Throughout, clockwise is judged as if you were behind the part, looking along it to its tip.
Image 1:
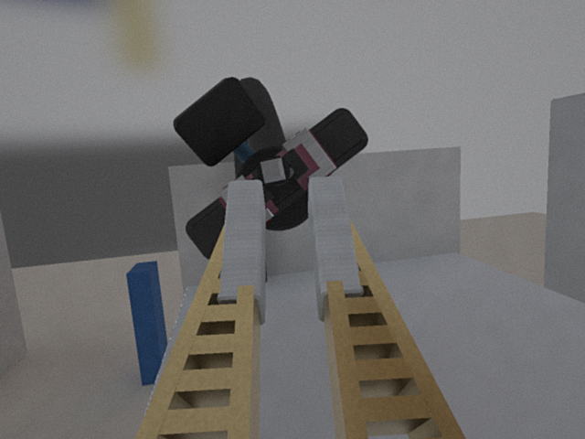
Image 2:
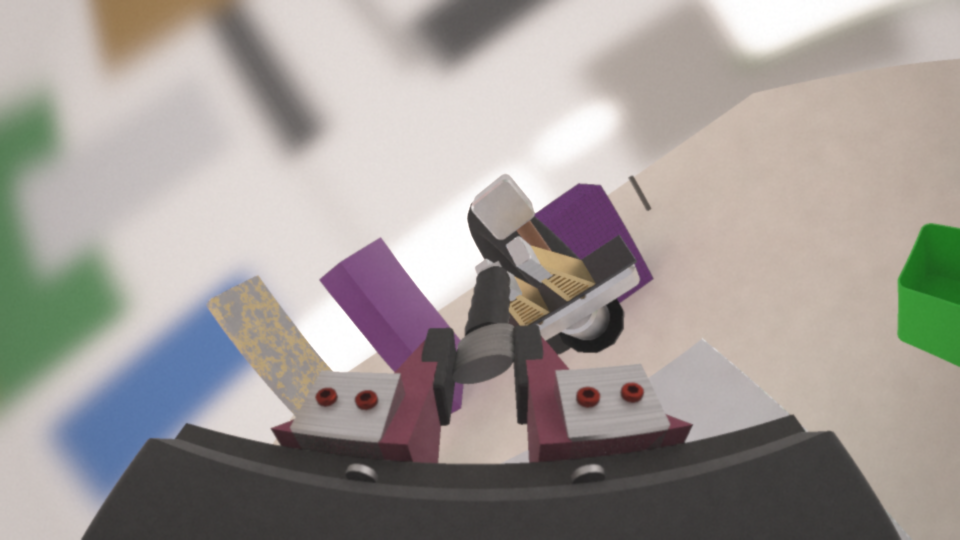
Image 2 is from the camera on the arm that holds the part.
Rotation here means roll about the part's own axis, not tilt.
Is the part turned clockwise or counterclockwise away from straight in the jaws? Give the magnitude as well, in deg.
counterclockwise, 25°
